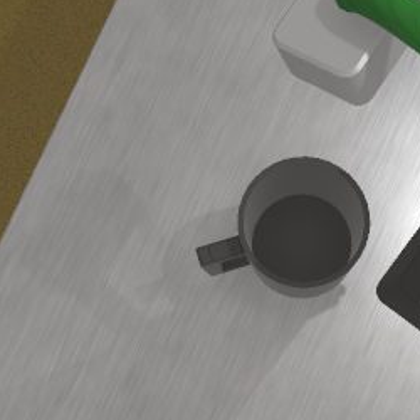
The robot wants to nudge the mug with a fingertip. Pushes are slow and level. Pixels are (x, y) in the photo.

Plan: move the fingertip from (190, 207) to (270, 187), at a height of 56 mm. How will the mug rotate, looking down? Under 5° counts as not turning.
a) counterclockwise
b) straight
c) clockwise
c

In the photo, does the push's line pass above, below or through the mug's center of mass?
Above it

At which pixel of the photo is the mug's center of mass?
(293, 238)
